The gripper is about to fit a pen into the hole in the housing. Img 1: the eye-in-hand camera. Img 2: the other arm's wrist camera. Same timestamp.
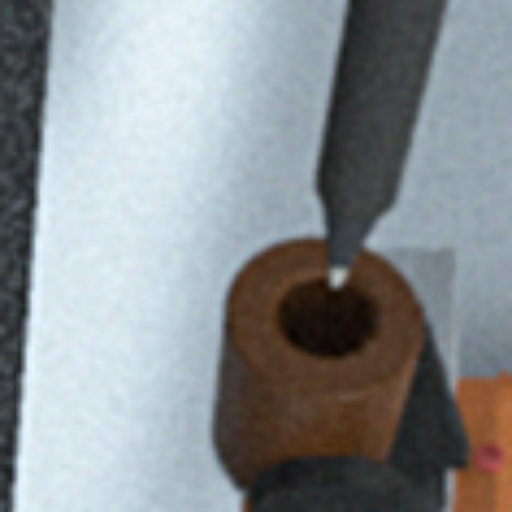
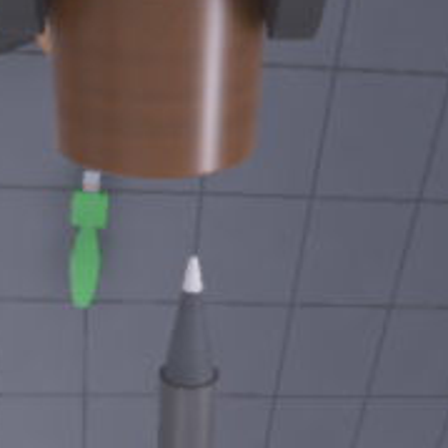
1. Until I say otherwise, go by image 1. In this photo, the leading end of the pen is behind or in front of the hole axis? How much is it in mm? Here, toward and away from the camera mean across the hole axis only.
5.2 mm in front
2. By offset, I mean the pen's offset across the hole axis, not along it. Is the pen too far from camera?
No
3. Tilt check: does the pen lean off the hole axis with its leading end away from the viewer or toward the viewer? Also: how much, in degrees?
0°
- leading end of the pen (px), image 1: (335, 283)
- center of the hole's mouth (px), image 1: (326, 313)
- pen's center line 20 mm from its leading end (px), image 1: (361, 162)
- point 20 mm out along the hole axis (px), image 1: (348, 205)
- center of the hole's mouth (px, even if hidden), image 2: (154, 145)
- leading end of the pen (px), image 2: (193, 256)
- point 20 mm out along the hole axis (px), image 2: (152, 309)
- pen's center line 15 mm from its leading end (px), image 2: (189, 364)
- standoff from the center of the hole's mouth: 13.0 mm
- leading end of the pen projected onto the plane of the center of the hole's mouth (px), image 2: (198, 145)
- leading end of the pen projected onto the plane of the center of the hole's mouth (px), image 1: (321, 350)
